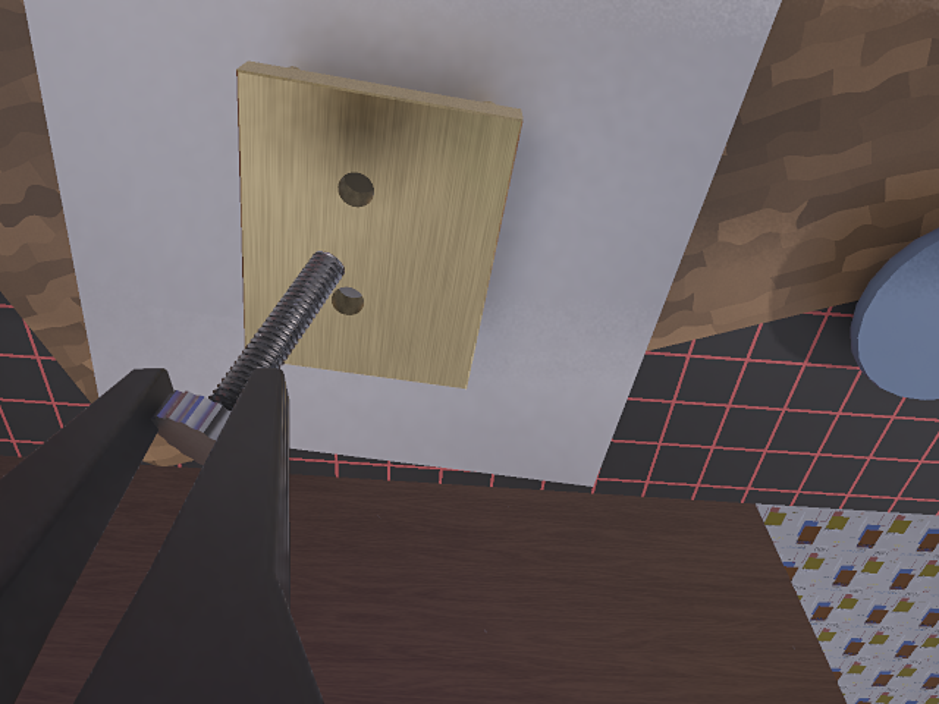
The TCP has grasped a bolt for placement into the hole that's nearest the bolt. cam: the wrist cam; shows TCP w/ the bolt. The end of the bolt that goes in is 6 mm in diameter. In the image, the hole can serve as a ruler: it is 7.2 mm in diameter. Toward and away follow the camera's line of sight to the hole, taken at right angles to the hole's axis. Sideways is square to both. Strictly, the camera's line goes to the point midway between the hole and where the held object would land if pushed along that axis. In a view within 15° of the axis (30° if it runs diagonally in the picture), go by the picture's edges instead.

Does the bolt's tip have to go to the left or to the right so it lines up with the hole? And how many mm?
0 mm
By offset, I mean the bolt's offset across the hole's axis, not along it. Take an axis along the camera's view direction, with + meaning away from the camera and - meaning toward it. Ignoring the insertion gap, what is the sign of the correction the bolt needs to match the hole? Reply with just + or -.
-
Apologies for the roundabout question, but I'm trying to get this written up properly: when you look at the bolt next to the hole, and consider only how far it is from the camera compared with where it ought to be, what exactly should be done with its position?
Move it closer to the camera
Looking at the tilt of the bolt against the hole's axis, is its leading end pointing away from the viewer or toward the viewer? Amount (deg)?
27° toward
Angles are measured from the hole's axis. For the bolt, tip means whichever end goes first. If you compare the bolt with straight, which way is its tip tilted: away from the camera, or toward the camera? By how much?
Toward the camera, 27 degrees
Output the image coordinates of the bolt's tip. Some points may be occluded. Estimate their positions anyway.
x=329, y=263
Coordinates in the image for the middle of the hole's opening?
x=356, y=190
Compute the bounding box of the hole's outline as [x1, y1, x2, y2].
[337, 172, 374, 207]
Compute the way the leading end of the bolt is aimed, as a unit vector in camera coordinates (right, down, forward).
[0.37, -0.76, 0.53]
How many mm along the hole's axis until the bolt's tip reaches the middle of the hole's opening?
30 mm
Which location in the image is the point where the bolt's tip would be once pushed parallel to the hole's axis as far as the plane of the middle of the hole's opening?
x=356, y=194
